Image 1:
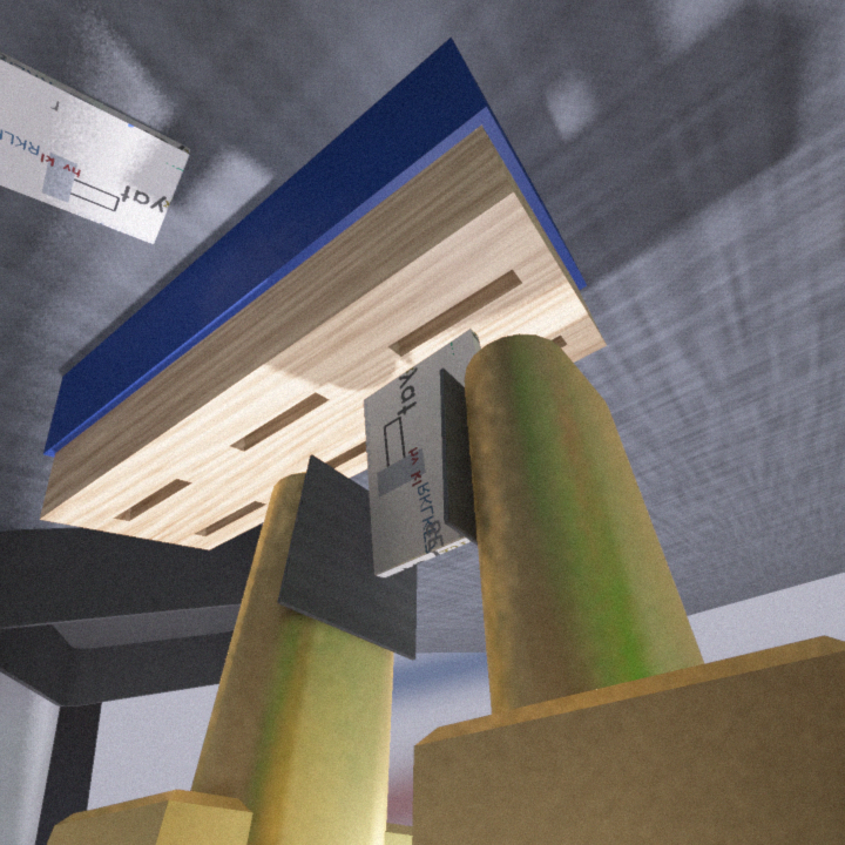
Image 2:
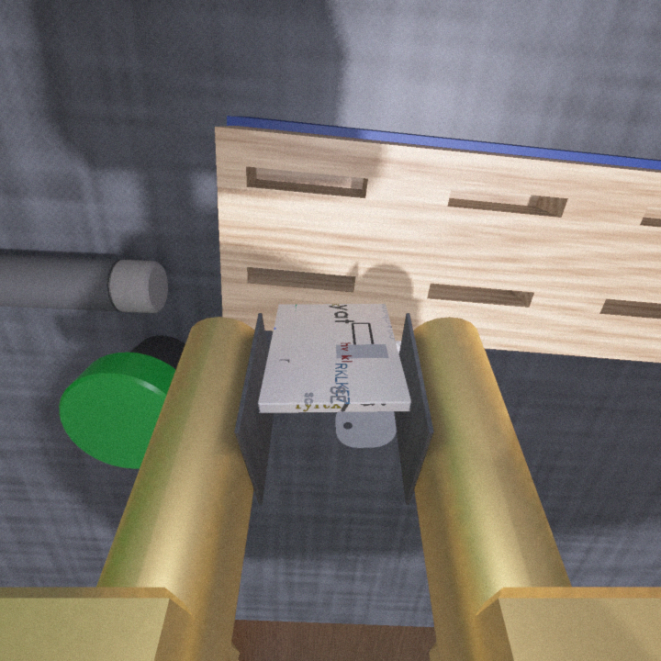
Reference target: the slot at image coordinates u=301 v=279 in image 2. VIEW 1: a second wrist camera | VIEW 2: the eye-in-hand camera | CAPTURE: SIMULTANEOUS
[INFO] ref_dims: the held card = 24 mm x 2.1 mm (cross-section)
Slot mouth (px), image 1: (452, 316)
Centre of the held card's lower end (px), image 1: (417, 368)
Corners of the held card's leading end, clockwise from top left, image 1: (362, 398), (470, 327), (477, 333), (371, 403)
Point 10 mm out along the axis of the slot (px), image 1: (465, 359)
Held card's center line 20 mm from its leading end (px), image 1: (432, 470)
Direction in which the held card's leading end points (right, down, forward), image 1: [-0.13, -0.81, 0.58]
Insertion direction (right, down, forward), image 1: [-0.19, -0.83, 0.53]
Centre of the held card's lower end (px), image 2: (332, 307)
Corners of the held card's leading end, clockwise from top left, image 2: (278, 304), (385, 303), (384, 311), (279, 312)
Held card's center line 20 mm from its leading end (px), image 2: (333, 361)
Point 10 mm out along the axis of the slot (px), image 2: (297, 296)
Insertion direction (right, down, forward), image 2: [0.00, -0.46, 0.89]
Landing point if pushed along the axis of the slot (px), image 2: (332, 292)
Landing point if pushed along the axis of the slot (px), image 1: (408, 331)

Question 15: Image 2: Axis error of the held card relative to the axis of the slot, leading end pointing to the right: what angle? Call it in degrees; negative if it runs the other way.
-1

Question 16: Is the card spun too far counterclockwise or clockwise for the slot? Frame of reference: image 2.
Counterclockwise

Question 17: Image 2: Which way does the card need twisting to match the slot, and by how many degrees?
Clockwise, 5°

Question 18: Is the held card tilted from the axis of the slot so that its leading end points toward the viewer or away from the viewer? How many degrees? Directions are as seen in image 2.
Toward, 4°

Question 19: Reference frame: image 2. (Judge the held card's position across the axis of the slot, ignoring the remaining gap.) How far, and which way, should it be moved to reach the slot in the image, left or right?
7.9 mm left

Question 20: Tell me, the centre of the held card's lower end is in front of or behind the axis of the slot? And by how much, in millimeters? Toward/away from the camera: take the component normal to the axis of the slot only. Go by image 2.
Behind, 2.5 mm

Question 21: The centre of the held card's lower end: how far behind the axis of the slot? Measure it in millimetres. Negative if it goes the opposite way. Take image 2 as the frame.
+2.5
